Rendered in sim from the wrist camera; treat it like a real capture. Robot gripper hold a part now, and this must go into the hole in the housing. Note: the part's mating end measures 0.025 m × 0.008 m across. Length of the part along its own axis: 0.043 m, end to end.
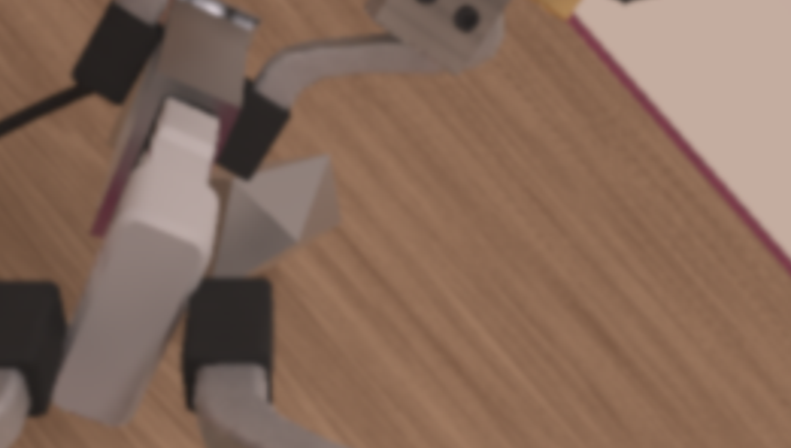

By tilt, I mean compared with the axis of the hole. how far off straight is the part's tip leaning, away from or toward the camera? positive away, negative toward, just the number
+5°
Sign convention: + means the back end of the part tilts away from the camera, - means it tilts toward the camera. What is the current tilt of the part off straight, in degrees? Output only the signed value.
-5
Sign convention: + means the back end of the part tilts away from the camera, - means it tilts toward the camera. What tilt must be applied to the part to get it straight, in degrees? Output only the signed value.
+5
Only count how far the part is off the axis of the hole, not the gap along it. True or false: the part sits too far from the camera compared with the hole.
False
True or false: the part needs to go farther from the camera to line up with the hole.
True
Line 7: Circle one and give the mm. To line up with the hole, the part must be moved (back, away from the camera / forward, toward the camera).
Back, away from the camera, 2 mm
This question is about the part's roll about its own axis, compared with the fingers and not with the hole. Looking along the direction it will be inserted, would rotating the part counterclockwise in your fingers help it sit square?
Yes
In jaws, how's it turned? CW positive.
+27°
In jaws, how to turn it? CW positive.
-27°
